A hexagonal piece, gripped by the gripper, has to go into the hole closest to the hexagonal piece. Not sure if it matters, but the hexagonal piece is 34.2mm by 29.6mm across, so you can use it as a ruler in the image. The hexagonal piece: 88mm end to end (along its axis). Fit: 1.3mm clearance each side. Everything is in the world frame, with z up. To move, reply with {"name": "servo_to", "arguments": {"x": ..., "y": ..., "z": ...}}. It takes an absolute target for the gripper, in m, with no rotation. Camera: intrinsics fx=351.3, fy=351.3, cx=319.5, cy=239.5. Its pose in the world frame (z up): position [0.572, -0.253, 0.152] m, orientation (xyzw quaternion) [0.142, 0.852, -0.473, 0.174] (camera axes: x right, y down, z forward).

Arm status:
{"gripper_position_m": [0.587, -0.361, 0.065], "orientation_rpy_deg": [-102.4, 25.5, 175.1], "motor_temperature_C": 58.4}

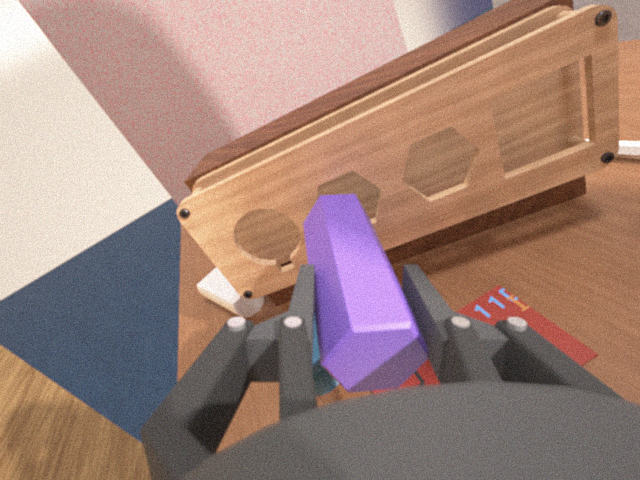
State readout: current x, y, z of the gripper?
[0.587, -0.361, 0.065]
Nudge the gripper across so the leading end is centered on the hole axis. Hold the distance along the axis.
{"name": "servo_to", "arguments": {"x": 0.579, "y": -0.360, "z": 0.068}}
